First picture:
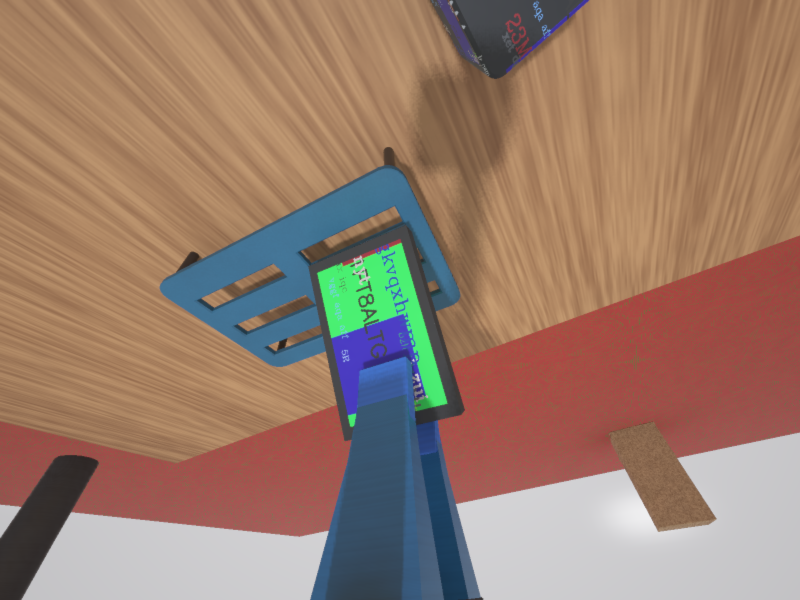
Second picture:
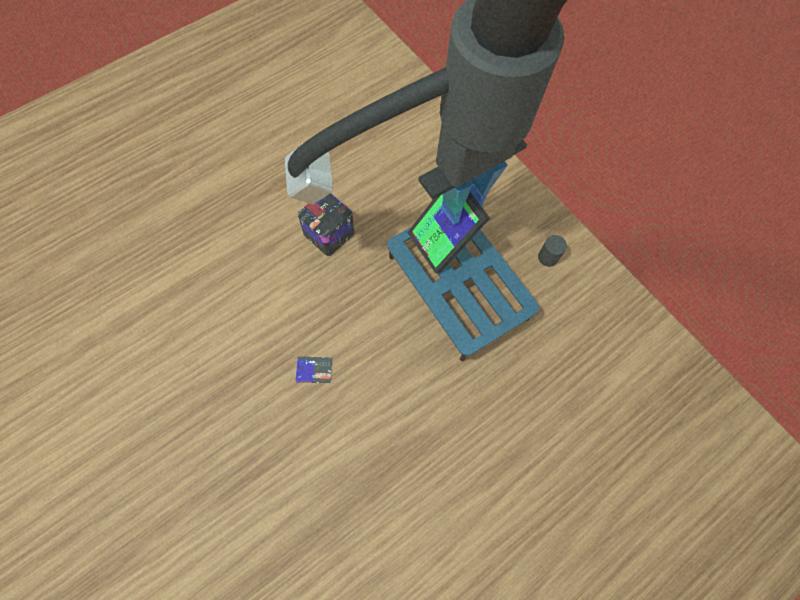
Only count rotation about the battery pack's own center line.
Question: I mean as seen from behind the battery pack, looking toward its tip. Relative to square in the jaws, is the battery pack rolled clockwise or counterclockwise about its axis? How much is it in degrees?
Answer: 1° clockwise
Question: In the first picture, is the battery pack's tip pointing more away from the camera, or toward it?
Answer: away
